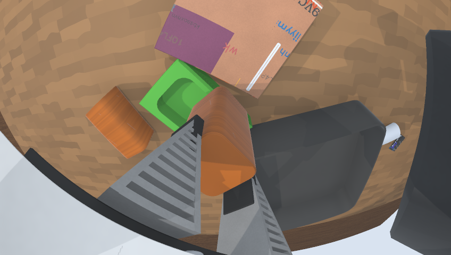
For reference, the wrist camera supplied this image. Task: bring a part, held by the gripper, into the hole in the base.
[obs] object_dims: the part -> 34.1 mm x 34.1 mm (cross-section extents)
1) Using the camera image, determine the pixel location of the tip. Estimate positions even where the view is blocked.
(219, 112)
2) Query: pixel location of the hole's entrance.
(185, 106)
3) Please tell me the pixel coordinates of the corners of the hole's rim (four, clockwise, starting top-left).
(183, 72), (221, 107), (188, 134), (152, 105)
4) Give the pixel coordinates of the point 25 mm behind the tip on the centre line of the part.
(217, 129)
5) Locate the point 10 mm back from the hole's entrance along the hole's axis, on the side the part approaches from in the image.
(183, 112)
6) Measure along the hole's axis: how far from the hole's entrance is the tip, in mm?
11 mm
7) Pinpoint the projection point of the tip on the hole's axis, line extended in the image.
(183, 113)
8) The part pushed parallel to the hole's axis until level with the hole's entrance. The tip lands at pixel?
(219, 105)
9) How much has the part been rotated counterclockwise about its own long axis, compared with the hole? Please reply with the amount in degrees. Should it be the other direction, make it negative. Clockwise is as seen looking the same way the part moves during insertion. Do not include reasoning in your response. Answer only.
-2
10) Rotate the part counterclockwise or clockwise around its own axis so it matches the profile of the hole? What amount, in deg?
2 degrees counterclockwise
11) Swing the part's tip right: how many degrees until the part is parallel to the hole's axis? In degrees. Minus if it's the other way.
-4
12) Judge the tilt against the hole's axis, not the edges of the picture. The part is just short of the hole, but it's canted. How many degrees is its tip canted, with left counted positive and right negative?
-4°
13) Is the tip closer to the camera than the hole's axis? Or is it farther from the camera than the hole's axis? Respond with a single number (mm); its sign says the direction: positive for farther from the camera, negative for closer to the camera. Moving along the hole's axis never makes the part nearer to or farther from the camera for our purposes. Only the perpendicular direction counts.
-7
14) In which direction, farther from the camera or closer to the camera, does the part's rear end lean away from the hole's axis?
Closer
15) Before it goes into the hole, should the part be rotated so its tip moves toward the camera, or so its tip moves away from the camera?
It should be rotated so its tip moves toward the camera.
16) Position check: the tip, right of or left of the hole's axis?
Right
